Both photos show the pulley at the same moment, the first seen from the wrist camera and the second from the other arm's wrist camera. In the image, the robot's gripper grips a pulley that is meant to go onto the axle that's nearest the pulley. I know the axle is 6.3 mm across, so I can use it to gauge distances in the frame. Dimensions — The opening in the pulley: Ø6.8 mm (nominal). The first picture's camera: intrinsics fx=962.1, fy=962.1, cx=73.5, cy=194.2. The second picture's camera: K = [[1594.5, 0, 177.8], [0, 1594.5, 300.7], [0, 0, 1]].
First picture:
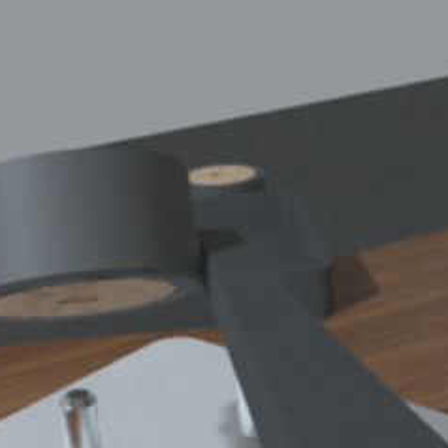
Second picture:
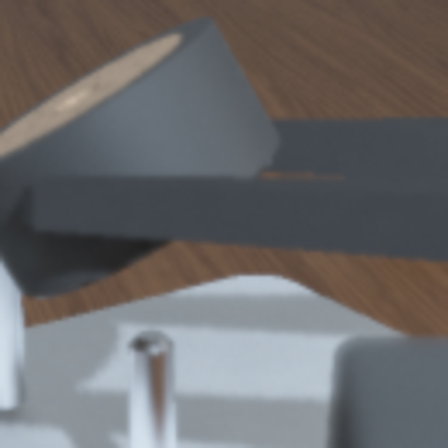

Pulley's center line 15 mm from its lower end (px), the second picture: (93, 122)
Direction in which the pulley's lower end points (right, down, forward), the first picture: [0.11, 0.96, -0.27]
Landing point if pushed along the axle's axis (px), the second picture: (153, 328)
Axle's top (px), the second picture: (151, 335)
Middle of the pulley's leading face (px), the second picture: (151, 217)
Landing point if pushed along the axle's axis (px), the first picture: (90, 391)
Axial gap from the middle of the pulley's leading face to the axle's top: 16.2 mm
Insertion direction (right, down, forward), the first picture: [0.12, 0.96, 0.25]
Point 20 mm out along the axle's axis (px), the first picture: (62, 279)
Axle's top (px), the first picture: (77, 393)
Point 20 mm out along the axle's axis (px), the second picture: (149, 195)
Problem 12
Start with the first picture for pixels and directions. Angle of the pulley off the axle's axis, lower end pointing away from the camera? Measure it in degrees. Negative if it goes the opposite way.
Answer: -30
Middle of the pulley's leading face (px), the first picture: (79, 300)
